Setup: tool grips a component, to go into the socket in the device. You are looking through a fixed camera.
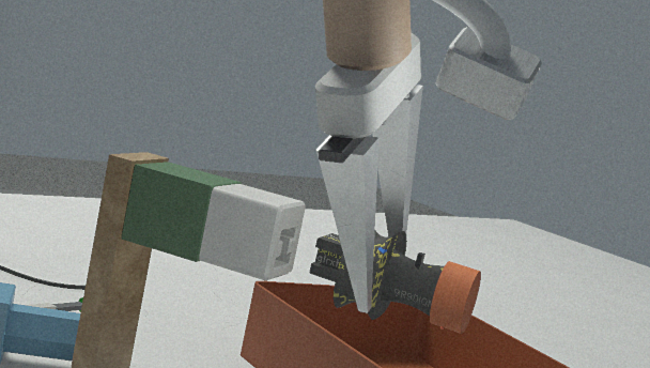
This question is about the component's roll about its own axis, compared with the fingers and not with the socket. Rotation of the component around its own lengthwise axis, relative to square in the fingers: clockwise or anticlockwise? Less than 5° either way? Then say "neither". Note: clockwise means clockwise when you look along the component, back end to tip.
Clockwise

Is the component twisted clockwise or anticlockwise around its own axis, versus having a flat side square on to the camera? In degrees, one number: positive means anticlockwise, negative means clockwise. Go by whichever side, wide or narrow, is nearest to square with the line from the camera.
14.5

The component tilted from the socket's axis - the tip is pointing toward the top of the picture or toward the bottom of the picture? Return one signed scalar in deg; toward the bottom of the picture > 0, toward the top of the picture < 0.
-1.7

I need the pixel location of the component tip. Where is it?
(319, 252)

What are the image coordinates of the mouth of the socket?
(286, 248)

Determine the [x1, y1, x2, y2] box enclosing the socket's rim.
[275, 228, 296, 268]

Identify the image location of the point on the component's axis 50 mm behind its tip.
(403, 280)

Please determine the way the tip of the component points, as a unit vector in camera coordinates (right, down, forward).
[-0.91, -0.28, 0.32]

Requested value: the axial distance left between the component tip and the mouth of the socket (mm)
20.0 mm

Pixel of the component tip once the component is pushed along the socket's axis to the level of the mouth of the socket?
(287, 243)

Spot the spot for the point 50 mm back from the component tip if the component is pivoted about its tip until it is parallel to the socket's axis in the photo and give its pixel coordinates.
(403, 277)
